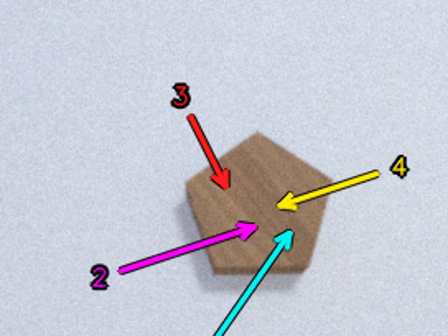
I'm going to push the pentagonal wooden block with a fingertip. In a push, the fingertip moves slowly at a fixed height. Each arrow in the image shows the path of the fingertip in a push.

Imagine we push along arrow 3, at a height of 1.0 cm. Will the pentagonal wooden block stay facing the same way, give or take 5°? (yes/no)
no
